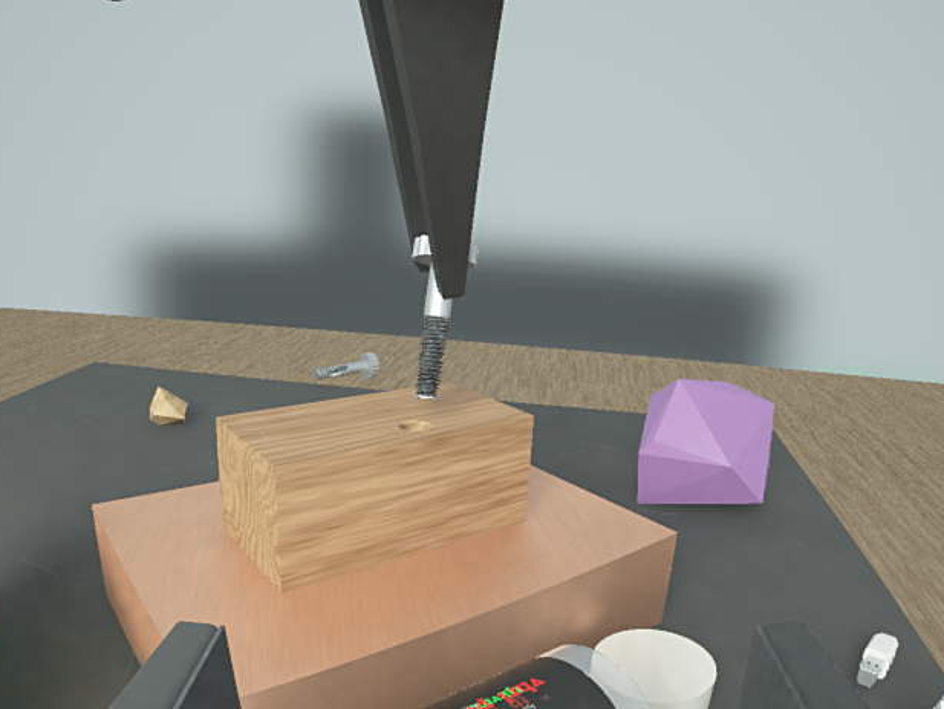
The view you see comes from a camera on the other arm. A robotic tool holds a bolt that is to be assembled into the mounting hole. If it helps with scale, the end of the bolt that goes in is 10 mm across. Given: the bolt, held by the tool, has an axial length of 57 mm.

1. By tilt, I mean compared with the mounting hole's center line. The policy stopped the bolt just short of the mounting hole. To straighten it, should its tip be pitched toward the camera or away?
Its tip should be pitched away from the camera.
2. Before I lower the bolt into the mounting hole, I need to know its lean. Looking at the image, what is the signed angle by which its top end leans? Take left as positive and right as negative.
-6°
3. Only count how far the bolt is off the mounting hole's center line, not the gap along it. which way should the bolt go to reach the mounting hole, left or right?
left
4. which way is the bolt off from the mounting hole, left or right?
right
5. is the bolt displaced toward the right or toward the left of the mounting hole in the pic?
toward the right
